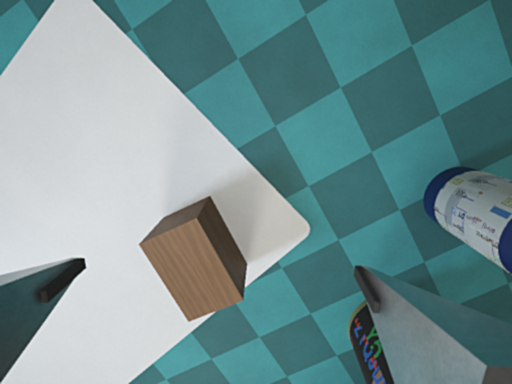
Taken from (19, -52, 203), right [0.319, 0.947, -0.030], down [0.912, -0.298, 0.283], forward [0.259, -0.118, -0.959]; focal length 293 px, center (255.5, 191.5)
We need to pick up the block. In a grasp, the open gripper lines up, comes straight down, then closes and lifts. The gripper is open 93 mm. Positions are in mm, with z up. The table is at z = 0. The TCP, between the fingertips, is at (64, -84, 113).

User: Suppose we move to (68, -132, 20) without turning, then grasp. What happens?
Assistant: It slips out as the fingers close.
